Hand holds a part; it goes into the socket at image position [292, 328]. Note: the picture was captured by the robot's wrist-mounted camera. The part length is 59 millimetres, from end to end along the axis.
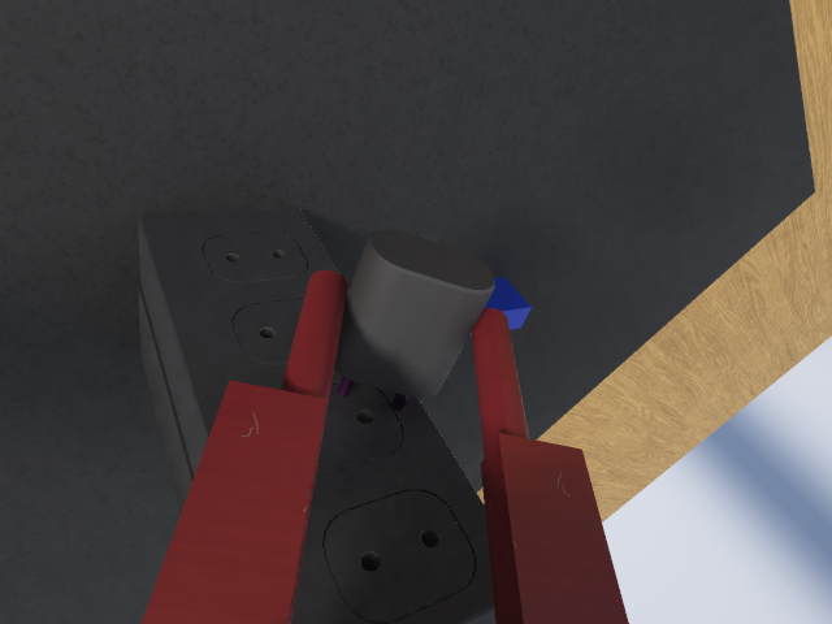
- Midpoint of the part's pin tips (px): (370, 400)
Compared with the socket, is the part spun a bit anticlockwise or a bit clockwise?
clockwise
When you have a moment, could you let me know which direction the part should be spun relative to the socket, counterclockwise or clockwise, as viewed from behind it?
Counterclockwise
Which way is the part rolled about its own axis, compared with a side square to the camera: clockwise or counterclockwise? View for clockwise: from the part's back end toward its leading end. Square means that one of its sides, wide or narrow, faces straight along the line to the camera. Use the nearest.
Counterclockwise
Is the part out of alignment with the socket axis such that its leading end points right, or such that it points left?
Left
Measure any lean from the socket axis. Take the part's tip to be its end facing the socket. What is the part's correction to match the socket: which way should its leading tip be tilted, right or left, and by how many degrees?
Right, 5.8 degrees
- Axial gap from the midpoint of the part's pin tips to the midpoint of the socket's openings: 1 mm
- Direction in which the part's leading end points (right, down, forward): [-0.35, 0.77, 0.54]
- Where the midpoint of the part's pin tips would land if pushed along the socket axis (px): (369, 403)
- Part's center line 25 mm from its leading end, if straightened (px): (386, 348)
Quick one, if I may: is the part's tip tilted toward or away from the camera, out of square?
Toward
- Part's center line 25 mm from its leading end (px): (394, 346)
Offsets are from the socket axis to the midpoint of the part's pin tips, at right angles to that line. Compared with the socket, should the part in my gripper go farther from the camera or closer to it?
It should go farther from the camera.
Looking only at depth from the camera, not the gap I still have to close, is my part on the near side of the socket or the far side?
It's on the near side.
